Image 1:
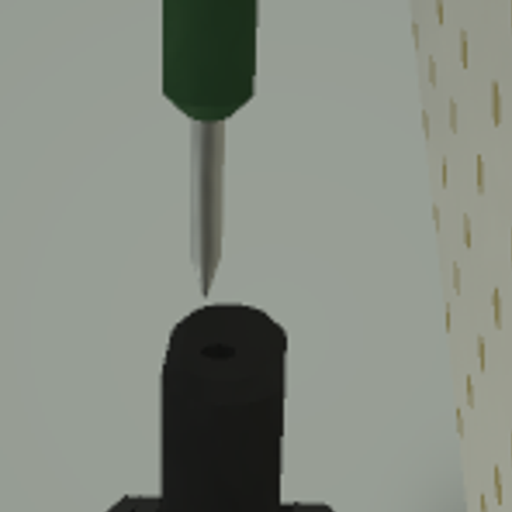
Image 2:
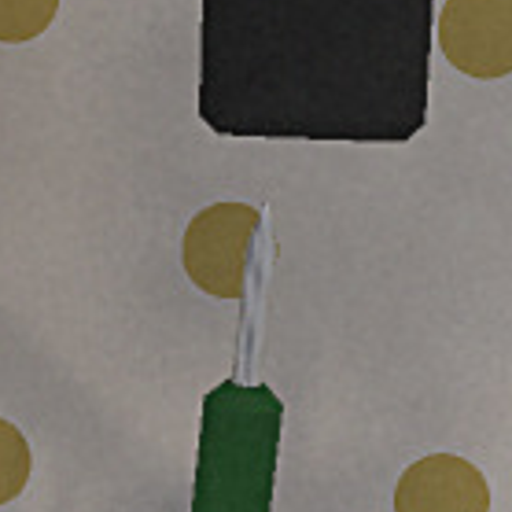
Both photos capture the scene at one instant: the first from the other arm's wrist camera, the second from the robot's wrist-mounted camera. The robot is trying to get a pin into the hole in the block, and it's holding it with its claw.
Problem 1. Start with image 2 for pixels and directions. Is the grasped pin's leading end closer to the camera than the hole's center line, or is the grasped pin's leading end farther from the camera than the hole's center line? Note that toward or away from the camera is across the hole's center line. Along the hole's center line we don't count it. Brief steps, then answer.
Image 2: tip at [267, 201], hole at [280, 136]
Image 1: tip at [204, 296], hole at [219, 351]
Let g be the gap along the axis, d the offset away from image 2's camera, and s the offset to the right in image 2
s ≈ -1.0 mm
In image 2 it looks 6.3 mm out along the axis: 1.0 g - 0.04 d = 6.3
In image 1 it looks -1.5 mm across the axis (right is positive): 1.0 d + 0.06 s = -1.5
Solving: g = 6.2 mm, d = -1.4 mm
Final answer: closer

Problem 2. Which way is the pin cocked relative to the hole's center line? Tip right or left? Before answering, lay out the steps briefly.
Tip at [267, 201]
30 mm back along its center line: [232, 492]
If it were straight, that would be at [255, 494]
The difference has a component of 22.4 px left
At about 9.73 px/mm, that's 22.4 / 9.73 = 2.3 mm
Its back end leans asin(2.3 / 30) = 4° that way, so its tip points right
Final answer: right

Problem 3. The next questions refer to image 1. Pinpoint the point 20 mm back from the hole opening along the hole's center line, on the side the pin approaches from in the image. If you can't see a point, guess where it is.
[223, 156]

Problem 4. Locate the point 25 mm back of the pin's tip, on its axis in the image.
[209, 40]

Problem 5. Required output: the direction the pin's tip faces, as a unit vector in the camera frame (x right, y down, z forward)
[-0.04, 0.88, 0.48]

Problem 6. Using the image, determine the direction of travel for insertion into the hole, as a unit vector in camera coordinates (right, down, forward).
[-0.04, 0.91, 0.41]

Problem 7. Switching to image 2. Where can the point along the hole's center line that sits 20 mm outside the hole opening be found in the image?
[271, 337]

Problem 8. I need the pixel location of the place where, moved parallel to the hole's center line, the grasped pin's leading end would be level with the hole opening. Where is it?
[269, 136]

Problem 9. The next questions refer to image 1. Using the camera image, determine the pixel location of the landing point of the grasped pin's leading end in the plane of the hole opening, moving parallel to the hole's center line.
[204, 355]
